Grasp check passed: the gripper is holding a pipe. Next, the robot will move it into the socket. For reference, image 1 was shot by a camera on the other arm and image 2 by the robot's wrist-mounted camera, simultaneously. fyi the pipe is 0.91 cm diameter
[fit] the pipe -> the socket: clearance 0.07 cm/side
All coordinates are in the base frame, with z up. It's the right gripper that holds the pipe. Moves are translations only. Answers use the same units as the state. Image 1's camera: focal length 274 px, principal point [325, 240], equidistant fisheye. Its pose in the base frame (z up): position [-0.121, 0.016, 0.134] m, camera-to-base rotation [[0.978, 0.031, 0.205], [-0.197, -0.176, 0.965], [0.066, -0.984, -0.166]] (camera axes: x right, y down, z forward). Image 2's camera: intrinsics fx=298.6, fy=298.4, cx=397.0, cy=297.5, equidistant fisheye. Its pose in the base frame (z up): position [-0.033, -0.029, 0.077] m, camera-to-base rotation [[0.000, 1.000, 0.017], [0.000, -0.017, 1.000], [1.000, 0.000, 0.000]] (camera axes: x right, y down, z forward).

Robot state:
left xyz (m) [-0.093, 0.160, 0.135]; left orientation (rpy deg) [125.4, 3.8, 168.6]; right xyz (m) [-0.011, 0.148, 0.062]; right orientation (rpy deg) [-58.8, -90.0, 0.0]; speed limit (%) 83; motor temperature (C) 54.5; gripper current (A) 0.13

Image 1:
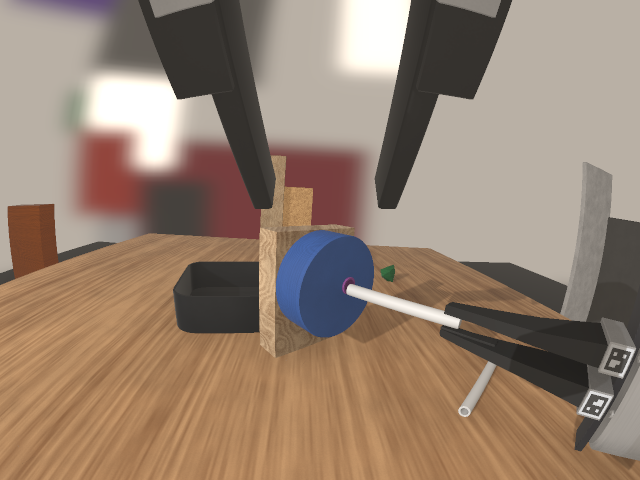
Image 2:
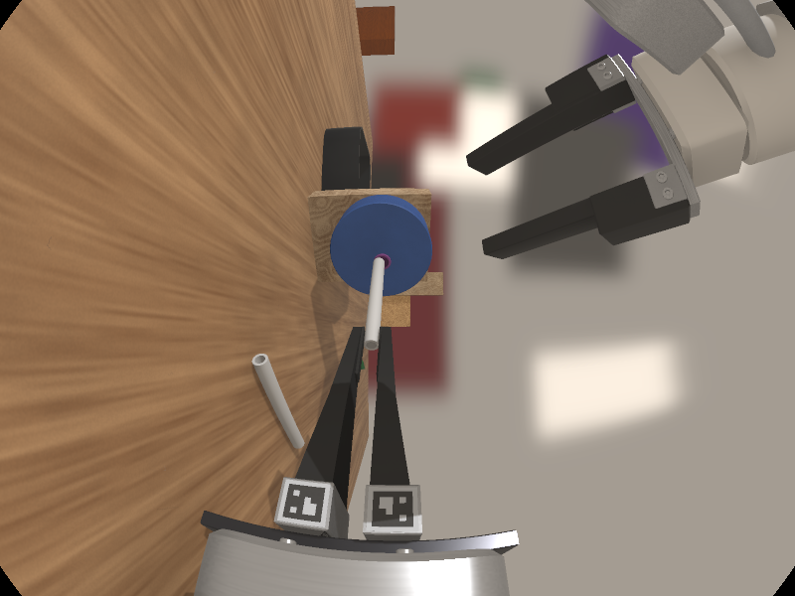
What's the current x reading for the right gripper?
-0.011 m
